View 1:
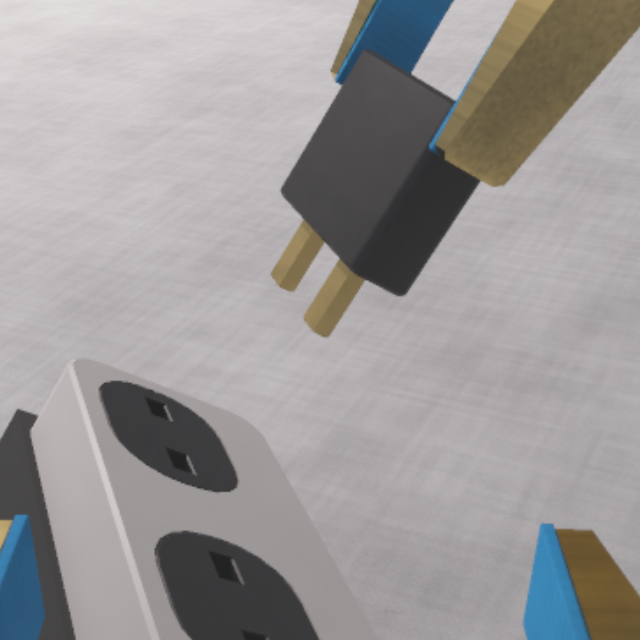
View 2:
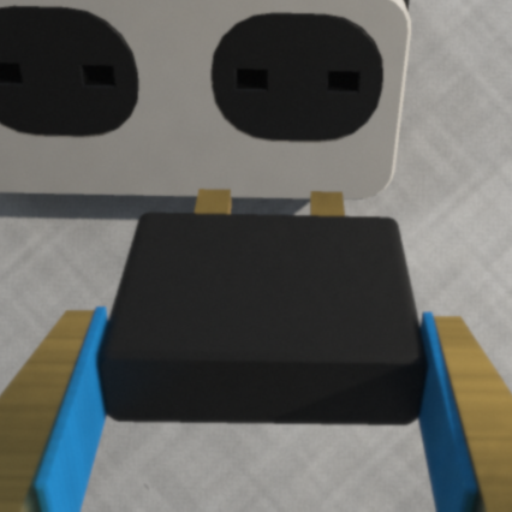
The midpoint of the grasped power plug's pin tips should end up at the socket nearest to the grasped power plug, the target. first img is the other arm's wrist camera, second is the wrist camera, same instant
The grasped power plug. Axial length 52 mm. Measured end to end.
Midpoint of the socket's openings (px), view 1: (169, 434)
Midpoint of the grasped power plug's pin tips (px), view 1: (297, 305)
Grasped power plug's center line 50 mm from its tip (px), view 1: (426, 98)
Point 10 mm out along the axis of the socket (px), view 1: (191, 398)
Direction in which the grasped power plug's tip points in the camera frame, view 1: [-0.53, 0.80, 0.28]
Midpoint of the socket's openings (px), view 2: (297, 81)
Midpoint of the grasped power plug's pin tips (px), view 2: (270, 197)
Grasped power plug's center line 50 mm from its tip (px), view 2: (263, 382)
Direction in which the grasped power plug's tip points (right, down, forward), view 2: [-0.01, -0.56, 0.83]
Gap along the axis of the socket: 41 mm
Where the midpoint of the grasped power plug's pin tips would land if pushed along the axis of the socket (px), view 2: (274, 108)
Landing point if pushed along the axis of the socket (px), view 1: (202, 456)
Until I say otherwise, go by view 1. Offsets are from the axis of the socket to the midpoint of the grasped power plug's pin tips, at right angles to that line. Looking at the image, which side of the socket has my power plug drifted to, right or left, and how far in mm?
Right, 9 mm
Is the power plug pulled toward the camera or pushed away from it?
pulled
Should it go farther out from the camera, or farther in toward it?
Farther out from the camera, 1 mm.
